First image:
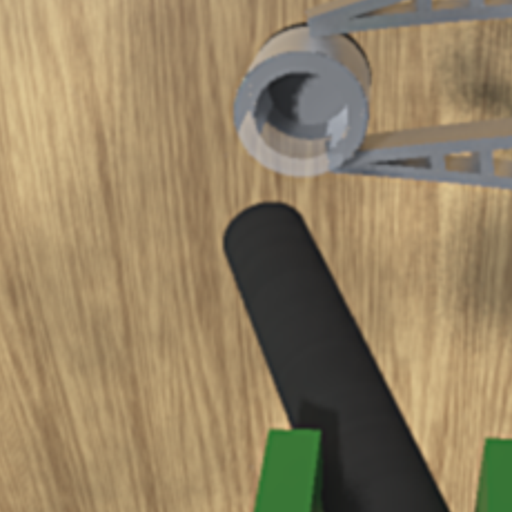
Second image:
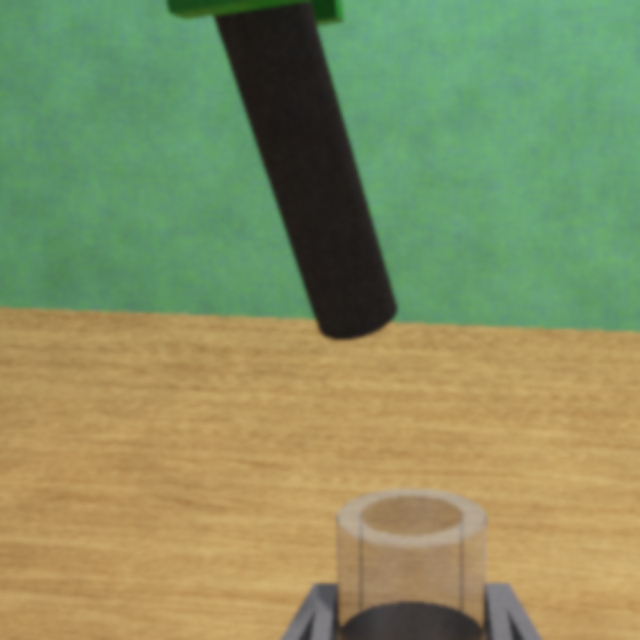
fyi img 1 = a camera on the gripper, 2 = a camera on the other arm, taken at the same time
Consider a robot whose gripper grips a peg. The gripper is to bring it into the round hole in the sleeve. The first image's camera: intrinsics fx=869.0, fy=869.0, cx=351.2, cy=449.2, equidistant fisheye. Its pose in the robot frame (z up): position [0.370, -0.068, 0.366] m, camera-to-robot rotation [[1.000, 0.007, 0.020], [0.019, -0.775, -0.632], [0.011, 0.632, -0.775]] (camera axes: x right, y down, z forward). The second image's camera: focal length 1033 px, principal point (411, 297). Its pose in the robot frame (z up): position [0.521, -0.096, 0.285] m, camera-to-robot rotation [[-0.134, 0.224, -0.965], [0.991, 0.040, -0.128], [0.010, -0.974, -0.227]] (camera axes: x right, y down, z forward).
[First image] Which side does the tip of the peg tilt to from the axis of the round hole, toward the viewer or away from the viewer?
toward

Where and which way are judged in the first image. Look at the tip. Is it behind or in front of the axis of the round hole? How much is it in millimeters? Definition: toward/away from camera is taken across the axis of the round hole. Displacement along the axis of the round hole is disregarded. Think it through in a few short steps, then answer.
The first image: tip at (264, 237), round hole at (300, 116)
The second image: tip at (357, 317), round hole at (411, 514)
Let g be the gap along the axis, d the offset away from the first image's camera, and s the offset to the right in the first image
s ≈ -0.2 mm
In the first image it looks 19.7 mm out along the axis: 0.32 g + 0.95 d = 19.7
In the second image it looks 31.8 mm out along the axis: 0.93 g + 0.15 d - 0.35 s = 31.8
Solving: g = 32.5 mm, d = 9.8 mm
So: behind, 9.8 mm

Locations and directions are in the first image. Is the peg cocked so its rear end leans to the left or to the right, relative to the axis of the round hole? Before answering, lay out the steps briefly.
Tip at (264, 237)
50 mm back along its center line: (373, 484)
If it were straight, that would be at (210, 441)
The difference has a component of 174.5 px to the right
At about 8.77 px/mm, that's 174.5 / 8.77 = 19.9 mm
Its rear end leans asin(19.9 / 50) = 23° that way, so its tip points to the left
So: right
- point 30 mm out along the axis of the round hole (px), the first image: (283, 176)
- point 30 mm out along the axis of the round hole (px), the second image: (411, 338)
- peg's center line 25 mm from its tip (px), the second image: (315, 181)
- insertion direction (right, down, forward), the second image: [0.00, 0.98, 0.18]
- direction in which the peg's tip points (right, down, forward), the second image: [0.23, 0.84, 0.49]
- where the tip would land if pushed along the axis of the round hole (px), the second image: (359, 505)
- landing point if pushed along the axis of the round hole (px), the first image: (286, 161)
